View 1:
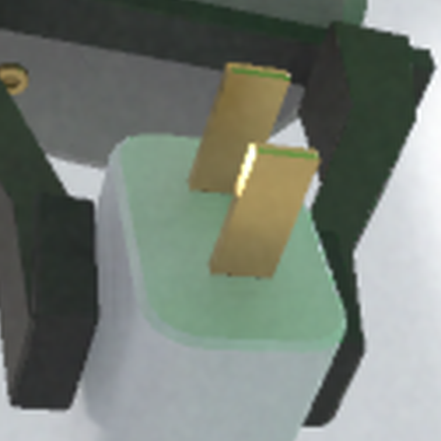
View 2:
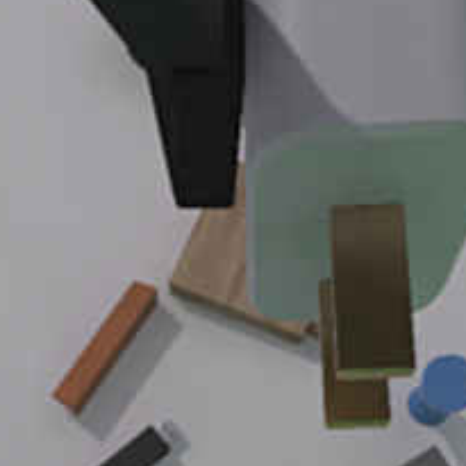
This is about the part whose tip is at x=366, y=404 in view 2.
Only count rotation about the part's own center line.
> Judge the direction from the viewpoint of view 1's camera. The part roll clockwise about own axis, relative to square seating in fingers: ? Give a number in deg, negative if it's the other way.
-5
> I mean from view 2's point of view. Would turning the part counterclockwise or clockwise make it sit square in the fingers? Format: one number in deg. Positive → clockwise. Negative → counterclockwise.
5
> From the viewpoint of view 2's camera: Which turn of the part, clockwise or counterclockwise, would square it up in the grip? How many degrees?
Clockwise, 5 degrees
